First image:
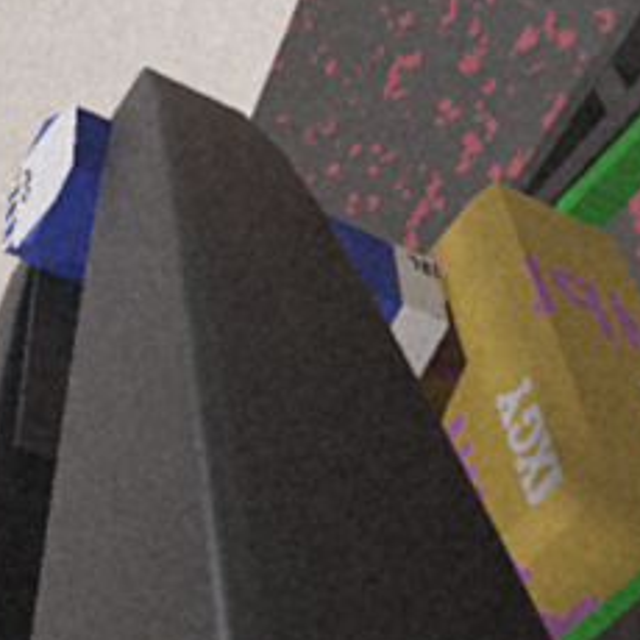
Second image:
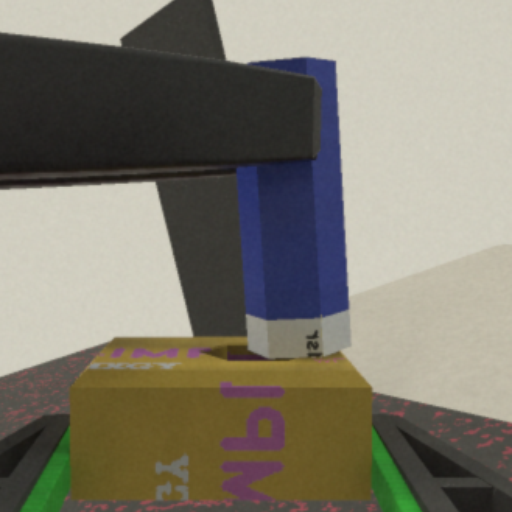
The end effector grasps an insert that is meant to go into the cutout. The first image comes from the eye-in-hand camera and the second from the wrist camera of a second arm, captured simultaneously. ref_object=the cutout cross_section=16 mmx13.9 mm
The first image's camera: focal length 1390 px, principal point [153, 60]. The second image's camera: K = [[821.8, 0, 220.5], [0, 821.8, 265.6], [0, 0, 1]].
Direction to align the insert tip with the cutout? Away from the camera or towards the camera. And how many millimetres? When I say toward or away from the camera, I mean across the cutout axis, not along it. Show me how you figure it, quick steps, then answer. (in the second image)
The second image: tip at [299, 348], cutout at [256, 351]
The first image: tip at [401, 328], cutout at [412, 382]
Let g be the gap along the axis, d the offset away from the second image's camera, and s the offset to the right in the second image
s ≈ 6.1 mm
In the second image it looks 0.5 mm out along the axis: 0.99 g + 0.17 d = 0.5
In the first image it looks -4.2 mm across the axis (down is positive): 0.77 d - 0.64 s = -4.2
Solving: g = 0.6 mm, d = -0.4 mm
So: away, 0.4 mm
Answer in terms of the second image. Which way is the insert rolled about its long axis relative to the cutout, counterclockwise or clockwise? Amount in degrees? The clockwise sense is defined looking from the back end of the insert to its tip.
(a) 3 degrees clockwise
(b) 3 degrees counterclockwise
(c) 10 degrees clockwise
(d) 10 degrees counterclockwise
c
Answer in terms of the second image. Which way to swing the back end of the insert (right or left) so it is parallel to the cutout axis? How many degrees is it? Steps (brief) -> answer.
Tip at [299, 348]
30 mm back along its center line: [286, 133]
If it were straight, that would be at [300, 133]
The difference has a component of 14.5 px left
At about 7.25 px/mm, that's 14.5 / 7.25 = 2.0 mm
Its back end leans asin(2.0 / 30) = 4° that way, so its tip points right
So: right, 4 degrees
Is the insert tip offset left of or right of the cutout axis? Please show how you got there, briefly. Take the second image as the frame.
Tip at [299, 348], cutout at [256, 351]
Gap along the axis ≈ 0.6 mm
Pushed straight in, it lands at [299, 352]
Its miss has a component of 43.3 px right
Scale that way ≈ 7.07 px/mm
Offset = 43.3 / 7.07 = 6.1 mm
So: right
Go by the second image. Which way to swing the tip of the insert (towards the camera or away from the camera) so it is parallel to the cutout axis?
towards
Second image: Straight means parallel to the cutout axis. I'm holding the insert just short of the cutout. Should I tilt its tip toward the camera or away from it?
Toward the camera.
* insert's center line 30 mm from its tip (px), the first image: [130, 216]
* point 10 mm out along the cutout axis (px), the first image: [321, 343]
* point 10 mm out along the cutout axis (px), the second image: [256, 281]
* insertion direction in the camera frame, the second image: [0.00, 1.00, 0.07]
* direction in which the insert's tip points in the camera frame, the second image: [0.07, 0.99, 0.10]
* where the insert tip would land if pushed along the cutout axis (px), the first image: [406, 331]
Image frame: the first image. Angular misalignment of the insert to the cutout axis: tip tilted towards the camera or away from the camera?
away
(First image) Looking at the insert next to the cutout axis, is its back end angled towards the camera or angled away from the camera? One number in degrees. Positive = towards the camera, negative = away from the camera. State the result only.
4
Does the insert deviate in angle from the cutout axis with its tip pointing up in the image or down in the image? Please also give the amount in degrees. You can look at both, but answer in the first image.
up, 1 degree
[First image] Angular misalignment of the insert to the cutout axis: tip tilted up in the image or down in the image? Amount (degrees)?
up, 1 degree
